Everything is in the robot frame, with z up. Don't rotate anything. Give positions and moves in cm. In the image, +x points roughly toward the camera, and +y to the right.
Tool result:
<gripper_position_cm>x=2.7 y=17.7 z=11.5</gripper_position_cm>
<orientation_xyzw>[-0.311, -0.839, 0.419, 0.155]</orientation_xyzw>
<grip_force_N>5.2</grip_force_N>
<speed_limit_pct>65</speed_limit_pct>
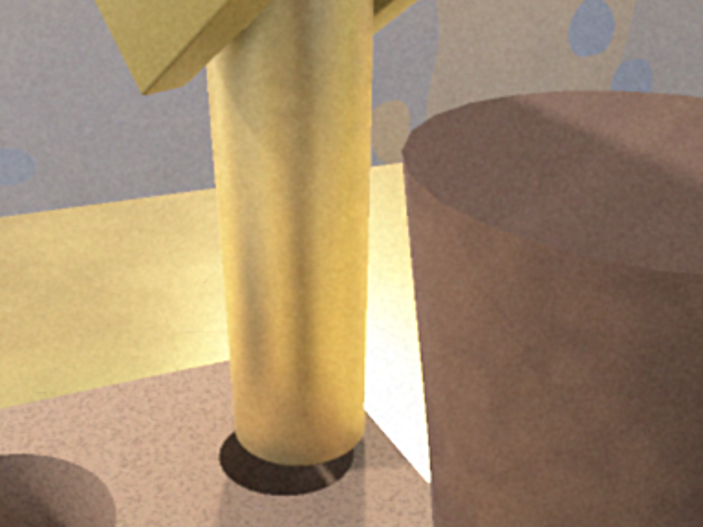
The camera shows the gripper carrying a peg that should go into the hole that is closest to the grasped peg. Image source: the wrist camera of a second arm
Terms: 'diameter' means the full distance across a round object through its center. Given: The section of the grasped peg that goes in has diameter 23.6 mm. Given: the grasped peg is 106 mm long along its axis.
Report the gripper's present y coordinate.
17.7
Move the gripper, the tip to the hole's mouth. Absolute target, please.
x=3.3 y=17.5 z=11.4
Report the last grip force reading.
5.2 N
